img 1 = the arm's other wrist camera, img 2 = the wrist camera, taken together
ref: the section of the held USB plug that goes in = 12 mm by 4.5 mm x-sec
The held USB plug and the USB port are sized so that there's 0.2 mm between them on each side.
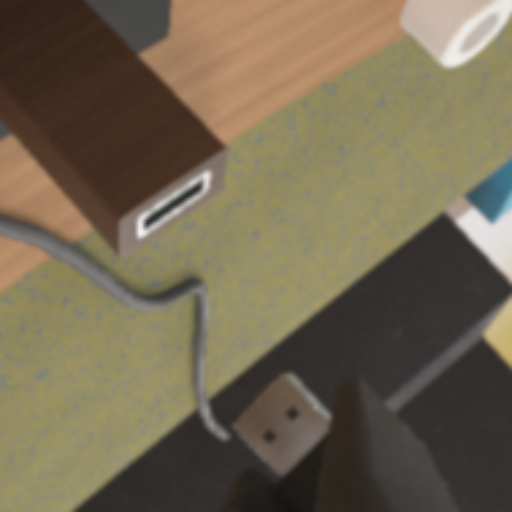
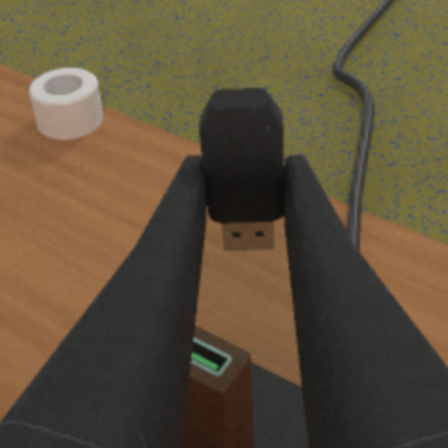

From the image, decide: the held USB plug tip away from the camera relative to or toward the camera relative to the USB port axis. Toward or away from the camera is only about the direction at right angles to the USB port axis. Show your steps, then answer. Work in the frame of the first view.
The first view: leading end at (261, 399), USB port at (173, 204)
The second view: leading end at (249, 243), USB port at (202, 355)
Let g be the gap along the axis, d the offset away from the first view's camera, and s the offset to the right in the first view
s ≈ -10.0 mm
In the first view it looks 32.3 mm out along the axis: 0.93 g + 0.36 d + 0.01 s = 32.3
In the second view it looks 24.1 mm out along the axis: 0.6 g + 0.75 d + 0.27 s = 24.1
Solving: g = 30.4 mm, d = 11.4 mm
So: away
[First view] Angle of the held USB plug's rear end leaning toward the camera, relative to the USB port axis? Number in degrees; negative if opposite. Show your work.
If it were straight, the held USB plug would be seen about 80° from end-on
It's seen about 78° from end-on
Its rear end leans 80 - 78 = 2° toward the camera, so its leading end points away from the camera
So: 2
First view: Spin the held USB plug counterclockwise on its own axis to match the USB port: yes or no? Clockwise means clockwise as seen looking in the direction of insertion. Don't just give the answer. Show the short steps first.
Across its leading end, its midline runs from (236, 424) to (287, 372)
Matched to the USB port, that would run from (233, 421) to (289, 376)
So it's rolled about 31° counterclockwise
So: no
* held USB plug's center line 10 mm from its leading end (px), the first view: (303, 444)
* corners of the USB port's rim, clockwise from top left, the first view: (142, 218), (205, 175), (203, 190), (142, 233)
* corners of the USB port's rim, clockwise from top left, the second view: (188, 338), (228, 358), (218, 372), (177, 351)
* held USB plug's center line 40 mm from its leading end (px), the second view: (240, 107)
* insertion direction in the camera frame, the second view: [0.03, 0.78, 0.62]
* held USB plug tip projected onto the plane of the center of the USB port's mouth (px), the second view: (251, 326)
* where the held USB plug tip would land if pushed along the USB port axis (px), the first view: (143, 263)
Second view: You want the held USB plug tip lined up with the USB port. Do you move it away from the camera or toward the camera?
toward
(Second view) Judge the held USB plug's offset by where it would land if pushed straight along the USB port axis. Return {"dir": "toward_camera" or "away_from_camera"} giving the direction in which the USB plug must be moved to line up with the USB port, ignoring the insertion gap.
{"dir": "toward_camera"}
